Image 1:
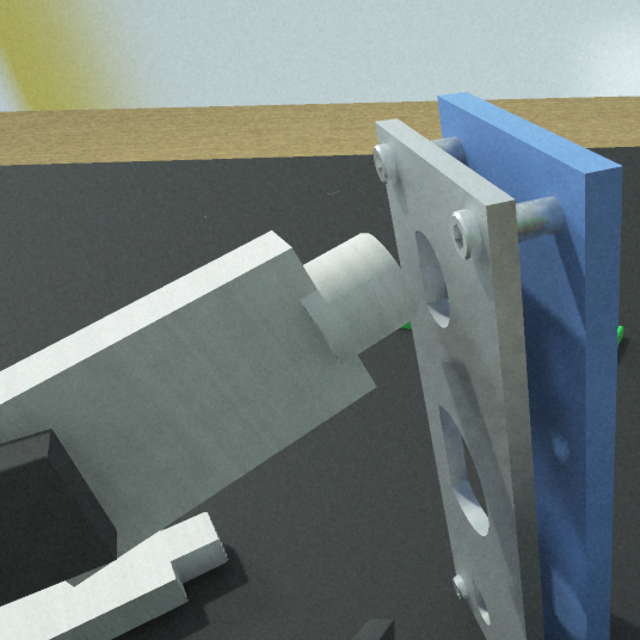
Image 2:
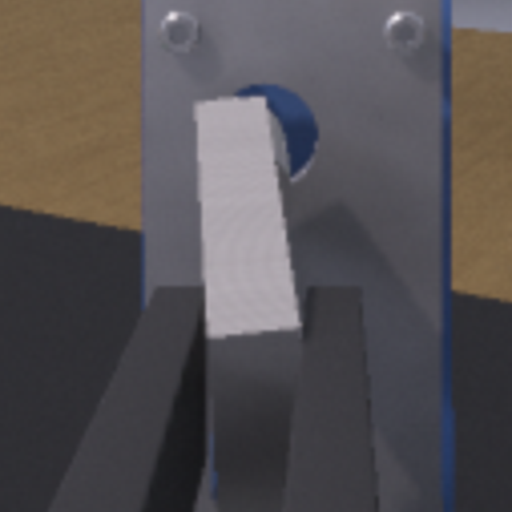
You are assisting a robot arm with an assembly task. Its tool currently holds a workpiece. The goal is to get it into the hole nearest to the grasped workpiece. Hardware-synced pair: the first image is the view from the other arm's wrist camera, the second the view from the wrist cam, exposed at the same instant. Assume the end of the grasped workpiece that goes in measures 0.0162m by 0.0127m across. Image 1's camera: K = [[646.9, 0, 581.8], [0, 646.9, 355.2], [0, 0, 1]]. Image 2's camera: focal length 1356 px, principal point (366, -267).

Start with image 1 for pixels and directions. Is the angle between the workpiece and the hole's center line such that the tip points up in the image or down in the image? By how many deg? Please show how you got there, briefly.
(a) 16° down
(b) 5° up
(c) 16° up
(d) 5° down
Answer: Tip at (391, 274)
50 mm back along its center line: (82, 458)
If it were straight, that would be at (25, 363)
The difference has a component of 106.2 px down in the image
At about 7.46 px/mm, that's 106.2 / 7.46 = 14.2 mm
Its back end leans asin(14.2 / 50) = 16° that way, so its tip points up in the image
=> c

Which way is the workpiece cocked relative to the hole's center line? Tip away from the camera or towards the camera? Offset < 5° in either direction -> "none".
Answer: none

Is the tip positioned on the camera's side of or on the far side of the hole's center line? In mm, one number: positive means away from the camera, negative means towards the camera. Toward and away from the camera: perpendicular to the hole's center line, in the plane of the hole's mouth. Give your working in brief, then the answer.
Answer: Image 1: tip at (391, 274), hole at (430, 280)
Image 2: tip at (230, 144), hole at (264, 137)
Let g be the gap along the axis, d the offset away from image 1's camera, and s the offset downward in image 1
s ≈ -2.4 mm
In image 1 it looks 5.8 mm out along the axis: 0.97 g + 0.25 d = 5.8
In image 2 it looks -4.7 mm across the axis (right is positive): -0.75 d + 0.67 s = -4.7
Solving: g = 4.9 mm, d = 4.1 mm
=> 4.1

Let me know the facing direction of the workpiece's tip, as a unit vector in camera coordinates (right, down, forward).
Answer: [0.74, -0.55, 0.38]

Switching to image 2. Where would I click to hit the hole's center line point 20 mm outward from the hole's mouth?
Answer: (253, 178)

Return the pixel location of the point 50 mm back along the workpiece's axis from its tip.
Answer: (252, 374)

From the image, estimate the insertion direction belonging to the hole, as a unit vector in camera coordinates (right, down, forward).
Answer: [0.00, 0.02, 1.00]

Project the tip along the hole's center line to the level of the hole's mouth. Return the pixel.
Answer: (233, 135)

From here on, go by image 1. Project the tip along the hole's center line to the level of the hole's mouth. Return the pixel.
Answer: (420, 267)
